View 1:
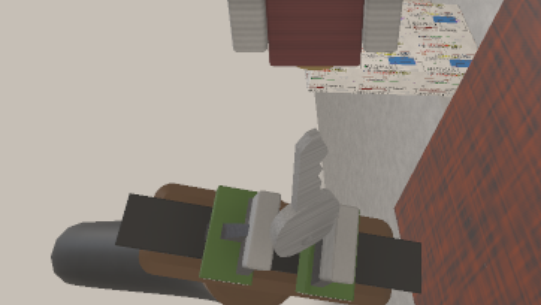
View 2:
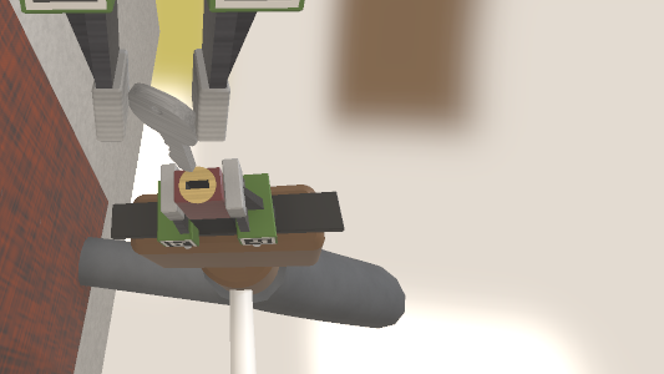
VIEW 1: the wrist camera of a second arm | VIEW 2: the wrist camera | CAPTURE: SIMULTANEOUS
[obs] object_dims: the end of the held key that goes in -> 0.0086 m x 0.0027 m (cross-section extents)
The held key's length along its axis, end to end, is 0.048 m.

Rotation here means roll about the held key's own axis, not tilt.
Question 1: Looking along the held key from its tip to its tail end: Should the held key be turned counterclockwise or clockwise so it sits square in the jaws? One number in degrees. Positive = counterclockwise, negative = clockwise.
-32
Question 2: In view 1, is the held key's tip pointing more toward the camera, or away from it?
Toward
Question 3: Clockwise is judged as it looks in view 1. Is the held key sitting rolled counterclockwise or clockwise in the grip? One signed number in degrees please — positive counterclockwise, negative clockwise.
32
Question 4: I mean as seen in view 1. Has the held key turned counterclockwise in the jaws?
Yes
